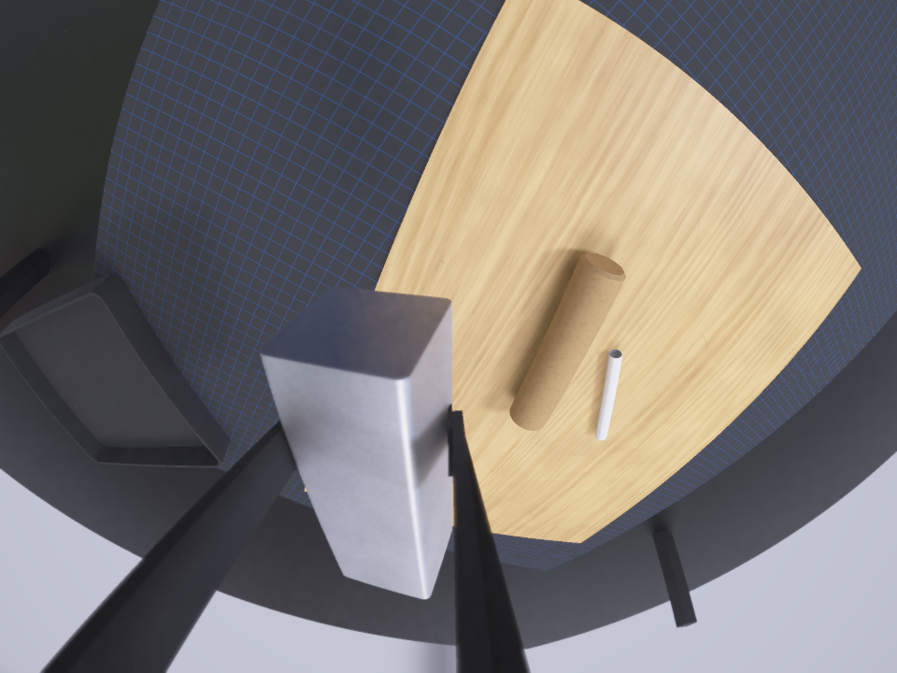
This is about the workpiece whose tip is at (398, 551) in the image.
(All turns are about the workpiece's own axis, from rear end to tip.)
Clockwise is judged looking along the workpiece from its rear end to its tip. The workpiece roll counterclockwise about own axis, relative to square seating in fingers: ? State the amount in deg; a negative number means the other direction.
-15

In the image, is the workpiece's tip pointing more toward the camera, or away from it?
away

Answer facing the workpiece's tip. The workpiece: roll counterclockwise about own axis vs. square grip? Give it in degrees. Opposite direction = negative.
15

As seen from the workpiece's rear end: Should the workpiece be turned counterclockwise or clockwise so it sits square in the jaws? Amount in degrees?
counterclockwise, 15 degrees

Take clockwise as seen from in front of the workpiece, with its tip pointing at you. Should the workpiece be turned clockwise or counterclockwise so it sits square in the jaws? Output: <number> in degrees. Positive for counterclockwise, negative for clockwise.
-15
